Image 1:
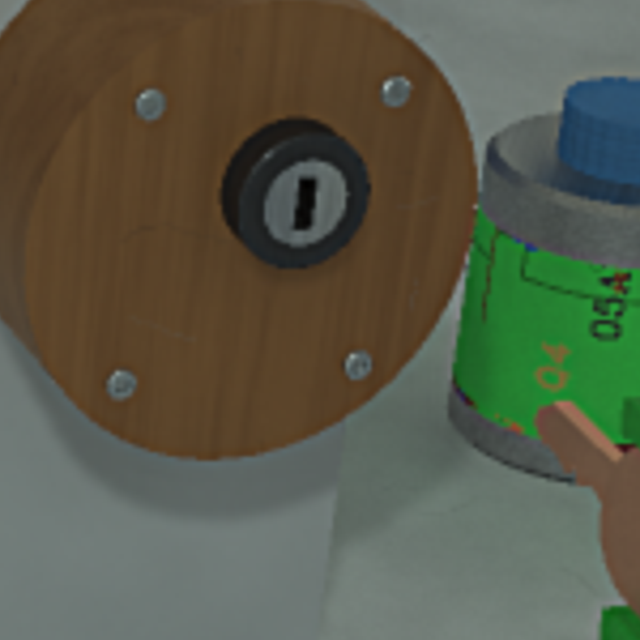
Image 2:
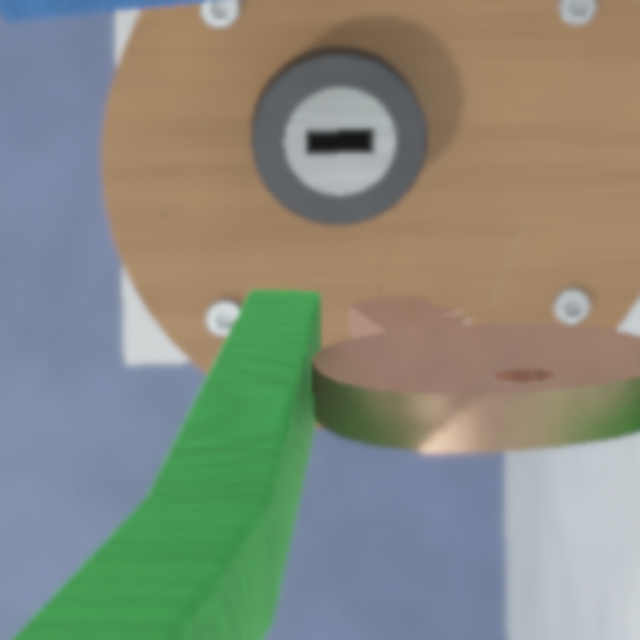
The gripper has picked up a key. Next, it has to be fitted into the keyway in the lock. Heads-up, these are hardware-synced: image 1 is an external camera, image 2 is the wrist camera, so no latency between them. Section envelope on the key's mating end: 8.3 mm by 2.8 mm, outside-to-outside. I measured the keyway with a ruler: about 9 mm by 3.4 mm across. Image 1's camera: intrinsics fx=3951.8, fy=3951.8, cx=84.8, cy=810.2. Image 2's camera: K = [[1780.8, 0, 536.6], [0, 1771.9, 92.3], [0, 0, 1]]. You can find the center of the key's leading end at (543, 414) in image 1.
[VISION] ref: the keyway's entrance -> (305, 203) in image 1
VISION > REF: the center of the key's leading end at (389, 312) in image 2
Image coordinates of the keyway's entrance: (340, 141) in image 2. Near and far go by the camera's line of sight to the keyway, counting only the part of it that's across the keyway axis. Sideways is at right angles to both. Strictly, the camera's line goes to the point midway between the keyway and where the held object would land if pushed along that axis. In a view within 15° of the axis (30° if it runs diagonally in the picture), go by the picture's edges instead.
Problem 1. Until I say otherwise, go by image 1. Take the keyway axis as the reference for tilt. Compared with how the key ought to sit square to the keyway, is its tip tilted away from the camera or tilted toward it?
Toward it

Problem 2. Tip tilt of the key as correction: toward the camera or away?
As correction, the tip should be tilted 12° away from the camera.

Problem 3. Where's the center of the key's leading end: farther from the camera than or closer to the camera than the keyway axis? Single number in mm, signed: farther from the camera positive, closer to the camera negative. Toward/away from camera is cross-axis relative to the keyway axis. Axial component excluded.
1.3

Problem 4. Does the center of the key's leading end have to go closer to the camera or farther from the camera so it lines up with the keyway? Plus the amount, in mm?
1.3 mm closer

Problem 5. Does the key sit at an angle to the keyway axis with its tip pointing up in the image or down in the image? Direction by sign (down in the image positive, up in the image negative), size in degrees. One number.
-2

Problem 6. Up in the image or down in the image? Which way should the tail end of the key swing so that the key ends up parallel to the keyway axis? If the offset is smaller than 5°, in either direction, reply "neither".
neither
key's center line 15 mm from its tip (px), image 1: (601, 472)
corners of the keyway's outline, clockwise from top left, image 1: (299, 177), (318, 175), (311, 229), (292, 230)
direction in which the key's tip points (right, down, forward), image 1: [-0.47, -0.61, 0.64]
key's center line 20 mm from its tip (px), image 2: (450, 353)
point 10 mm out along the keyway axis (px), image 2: (344, 158)
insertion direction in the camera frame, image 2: [-0.16, -0.18, 0.97]
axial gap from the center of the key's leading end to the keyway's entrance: 80.0 mm
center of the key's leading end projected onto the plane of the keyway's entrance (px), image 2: (340, 128)
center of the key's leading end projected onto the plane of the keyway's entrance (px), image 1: (315, 202)
